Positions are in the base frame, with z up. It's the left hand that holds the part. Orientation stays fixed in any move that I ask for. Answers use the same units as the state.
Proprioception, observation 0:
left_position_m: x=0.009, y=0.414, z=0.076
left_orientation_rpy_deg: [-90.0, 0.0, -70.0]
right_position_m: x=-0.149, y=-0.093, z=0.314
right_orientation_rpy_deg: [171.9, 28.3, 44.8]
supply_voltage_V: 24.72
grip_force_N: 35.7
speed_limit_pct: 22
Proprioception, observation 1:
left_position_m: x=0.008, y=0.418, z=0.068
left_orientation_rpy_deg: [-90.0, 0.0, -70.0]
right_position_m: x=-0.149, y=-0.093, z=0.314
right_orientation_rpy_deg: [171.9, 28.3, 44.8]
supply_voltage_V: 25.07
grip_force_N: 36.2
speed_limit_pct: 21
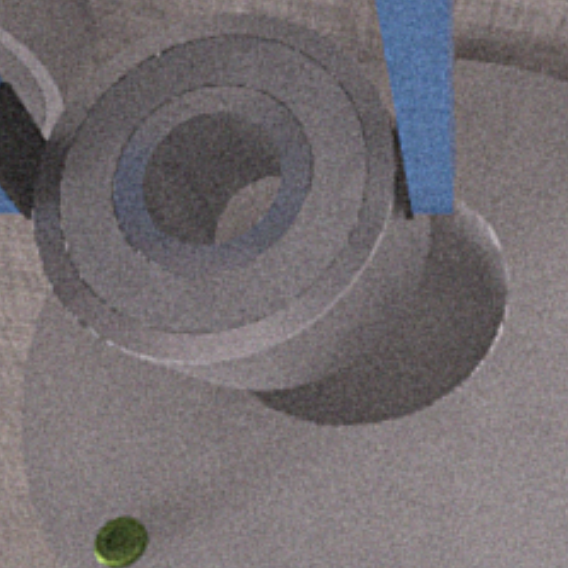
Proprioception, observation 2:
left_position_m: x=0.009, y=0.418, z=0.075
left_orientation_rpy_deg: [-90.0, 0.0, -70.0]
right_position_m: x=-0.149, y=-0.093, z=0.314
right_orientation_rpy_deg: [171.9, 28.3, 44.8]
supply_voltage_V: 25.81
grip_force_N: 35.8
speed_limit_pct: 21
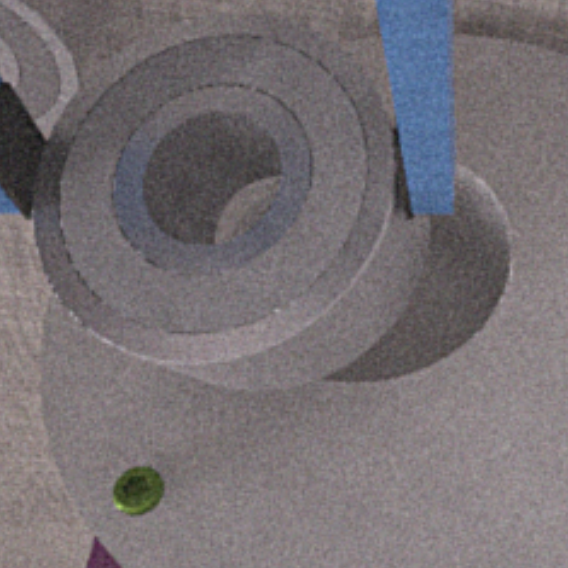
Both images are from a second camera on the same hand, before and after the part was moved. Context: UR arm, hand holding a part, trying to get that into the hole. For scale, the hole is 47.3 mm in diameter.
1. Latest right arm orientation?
[171.9, 28.3, 44.8]
